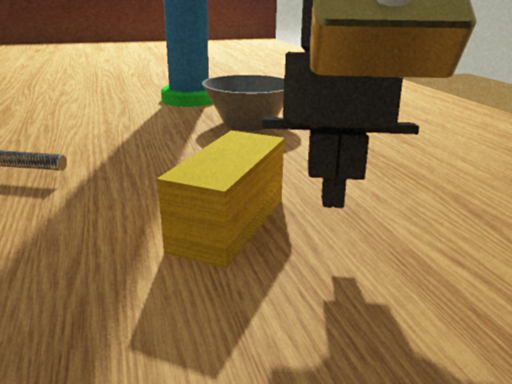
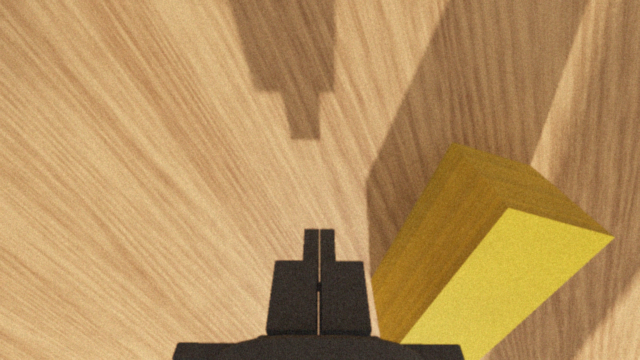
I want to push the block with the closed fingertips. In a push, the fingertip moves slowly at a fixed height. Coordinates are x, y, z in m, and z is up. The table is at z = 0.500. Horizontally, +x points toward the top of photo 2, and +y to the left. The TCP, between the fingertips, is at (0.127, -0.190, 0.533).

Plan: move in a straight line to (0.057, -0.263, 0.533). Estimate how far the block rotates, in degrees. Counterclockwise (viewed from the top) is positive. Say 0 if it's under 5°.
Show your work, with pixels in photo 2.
The push goes from (319, 239) to (436, 323).
In photo 2, it goes mostly right.
The center of mass is at (456, 264). Projected to the push's height, it's at (460, 271).
The push's line passes below the center of mass.
Pushing right, below the center of mass, turns it counterclockwise.
Answer: 43

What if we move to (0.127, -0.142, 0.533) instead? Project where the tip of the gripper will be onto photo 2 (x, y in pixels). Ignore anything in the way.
(223, 239)

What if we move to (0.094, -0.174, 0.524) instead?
(291, 270)
